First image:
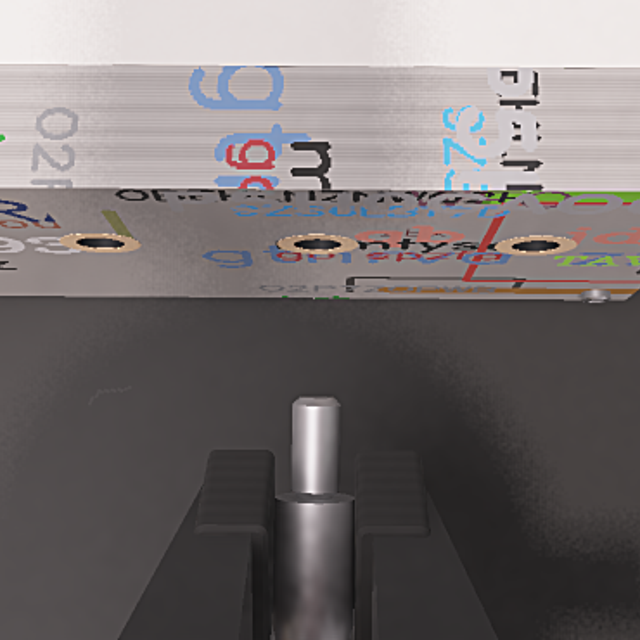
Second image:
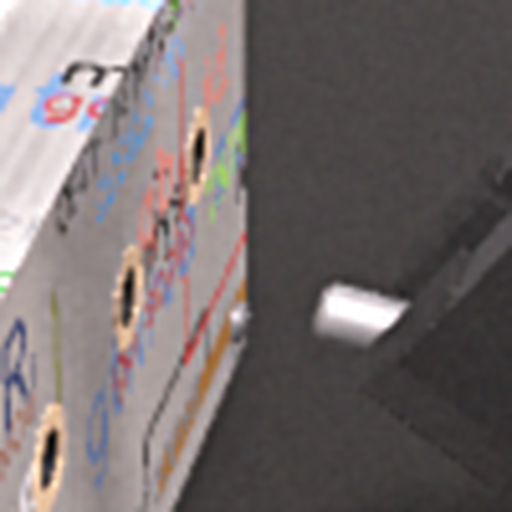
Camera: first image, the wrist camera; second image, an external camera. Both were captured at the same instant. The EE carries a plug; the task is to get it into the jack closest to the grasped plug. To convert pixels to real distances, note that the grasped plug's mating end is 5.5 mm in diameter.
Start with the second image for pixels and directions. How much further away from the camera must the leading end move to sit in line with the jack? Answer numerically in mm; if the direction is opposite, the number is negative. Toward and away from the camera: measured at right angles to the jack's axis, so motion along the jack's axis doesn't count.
+1
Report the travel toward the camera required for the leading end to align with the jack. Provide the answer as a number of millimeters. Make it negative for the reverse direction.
-1
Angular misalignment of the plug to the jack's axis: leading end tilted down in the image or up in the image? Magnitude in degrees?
up, 8.3°
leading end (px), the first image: (316, 397)
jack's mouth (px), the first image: (317, 244)
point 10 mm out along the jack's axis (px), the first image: (316, 327)
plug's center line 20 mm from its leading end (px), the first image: (313, 581)
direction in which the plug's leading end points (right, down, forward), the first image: [0.02, -0.98, 0.17]
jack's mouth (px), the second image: (128, 297)
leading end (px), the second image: (319, 310)
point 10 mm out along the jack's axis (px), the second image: (233, 310)
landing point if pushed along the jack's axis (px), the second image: (128, 287)
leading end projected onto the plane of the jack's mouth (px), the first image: (318, 242)
